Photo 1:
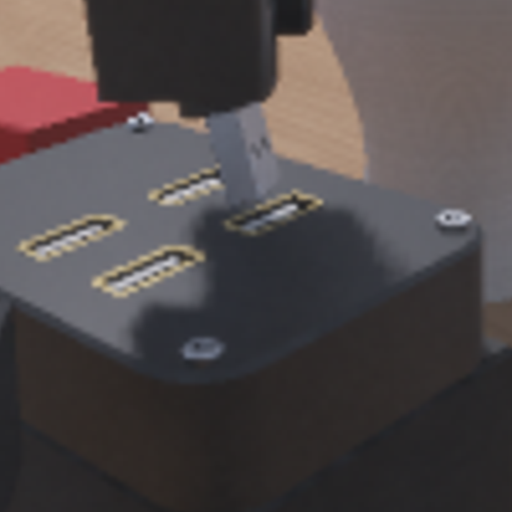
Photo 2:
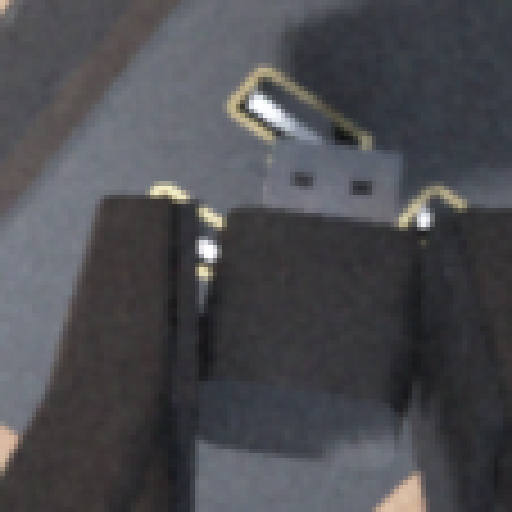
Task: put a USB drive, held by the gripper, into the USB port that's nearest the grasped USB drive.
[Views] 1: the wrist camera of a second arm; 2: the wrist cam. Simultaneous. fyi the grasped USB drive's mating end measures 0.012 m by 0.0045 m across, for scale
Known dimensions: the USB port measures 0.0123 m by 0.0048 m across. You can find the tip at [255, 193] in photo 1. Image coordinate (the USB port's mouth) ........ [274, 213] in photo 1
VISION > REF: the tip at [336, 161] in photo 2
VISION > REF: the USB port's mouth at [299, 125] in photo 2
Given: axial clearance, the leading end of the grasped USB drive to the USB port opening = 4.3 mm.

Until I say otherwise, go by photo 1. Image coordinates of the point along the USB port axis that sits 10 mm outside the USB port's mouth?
[268, 142]

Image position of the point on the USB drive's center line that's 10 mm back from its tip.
[235, 119]

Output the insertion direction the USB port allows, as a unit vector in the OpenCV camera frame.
[0.06, 0.92, 0.39]

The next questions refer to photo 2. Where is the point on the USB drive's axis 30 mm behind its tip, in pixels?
[296, 410]

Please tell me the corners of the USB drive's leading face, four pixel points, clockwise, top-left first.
[274, 135], [403, 151], [398, 187], [272, 171]

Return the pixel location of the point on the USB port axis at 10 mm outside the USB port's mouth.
[304, 176]

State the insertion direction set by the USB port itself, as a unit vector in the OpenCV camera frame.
[0.00, -0.43, 0.90]

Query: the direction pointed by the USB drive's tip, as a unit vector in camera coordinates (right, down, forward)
[0.17, -0.61, 0.78]

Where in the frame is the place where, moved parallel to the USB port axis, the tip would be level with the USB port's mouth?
[333, 139]

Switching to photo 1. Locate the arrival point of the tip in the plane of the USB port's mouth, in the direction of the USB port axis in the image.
[258, 223]

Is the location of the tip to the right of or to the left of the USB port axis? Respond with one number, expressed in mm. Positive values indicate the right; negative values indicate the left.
-2.2

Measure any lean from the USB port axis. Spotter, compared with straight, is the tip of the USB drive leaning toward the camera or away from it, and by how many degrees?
Toward the camera, 12.1°

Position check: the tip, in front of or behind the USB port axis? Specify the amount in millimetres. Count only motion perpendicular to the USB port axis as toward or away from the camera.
in front, 3.0 mm

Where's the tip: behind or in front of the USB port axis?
in front

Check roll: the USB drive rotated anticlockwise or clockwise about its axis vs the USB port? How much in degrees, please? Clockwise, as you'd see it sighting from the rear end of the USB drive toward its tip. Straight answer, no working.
anticlockwise, 35.0 degrees
